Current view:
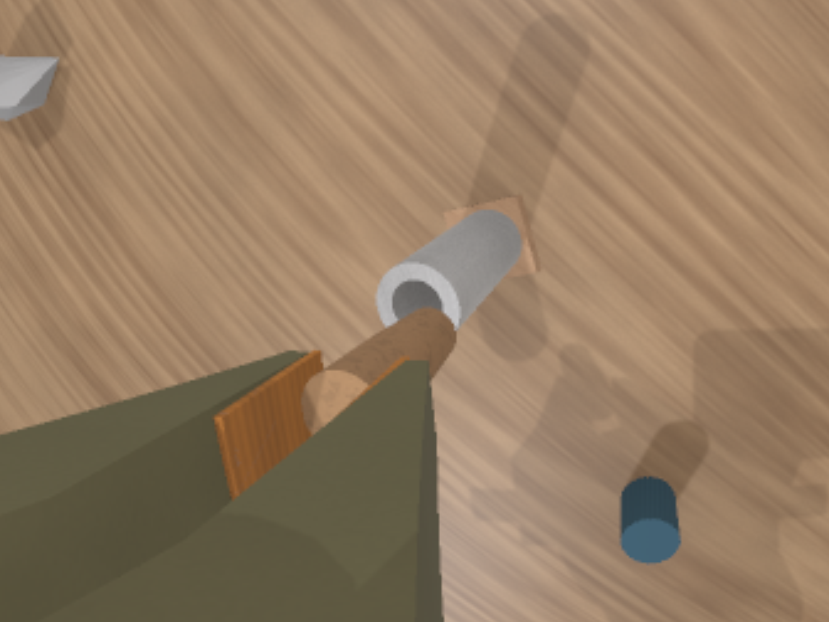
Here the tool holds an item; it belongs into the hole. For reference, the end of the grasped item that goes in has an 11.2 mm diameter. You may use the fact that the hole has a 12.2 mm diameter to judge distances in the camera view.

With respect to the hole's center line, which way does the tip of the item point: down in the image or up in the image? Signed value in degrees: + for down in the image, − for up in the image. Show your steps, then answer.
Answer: Tip at [430, 333]
10 mm back along its center line: [411, 351]
If it were straight, that would be at [409, 356]
The difference has a component of 4.9 px up in the image
At about 5.86 px/mm, that's 4.9 / 5.86 = 0.8 mm
Its back end leans asin(0.8 / 10) = 5° that way, so its tip points down in the image
So: 5
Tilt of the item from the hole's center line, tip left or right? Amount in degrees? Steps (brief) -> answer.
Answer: Tip at [430, 333]
10 mm back along its center line: [411, 351]
If it were straight, that would be at [409, 356]
The difference has a component of 2.6 px right
At about 5.8 px/mm, that's 2.6 / 5.8 = 0.4 mm
Its back end leans asin(0.4 / 10) = 2° that way, so its tip points left
So: 2° left
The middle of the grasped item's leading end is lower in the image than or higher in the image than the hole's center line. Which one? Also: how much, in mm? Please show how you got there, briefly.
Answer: Tip at [430, 333], hole at [417, 306]
Gap along the axis ≈ 28.4 mm
Pushed straight in, it lands at [477, 284]
Its miss has a component of 25.6 px up in the image
Scale that way ≈ 4.49 px/mm
Offset = 25.6 / 4.49 = 5.7 mm
So: 5.7 mm higher
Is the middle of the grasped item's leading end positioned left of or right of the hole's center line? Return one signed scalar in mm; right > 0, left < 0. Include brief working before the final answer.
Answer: Tip at [430, 333], hole at [417, 306]
Gap along the axis ≈ 28.4 mm
Pushed straight in, it lands at [477, 284]
Its miss has a component of 62.6 px right
Scale that way ≈ 4.4 px/mm
Offset = 62.6 / 4.4 = 14.2 mm
So: 14.2
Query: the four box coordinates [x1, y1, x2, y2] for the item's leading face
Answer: [405, 307, 456, 359]
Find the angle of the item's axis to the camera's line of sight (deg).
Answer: 25
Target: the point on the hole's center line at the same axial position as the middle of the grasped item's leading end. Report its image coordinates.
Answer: [361, 357]
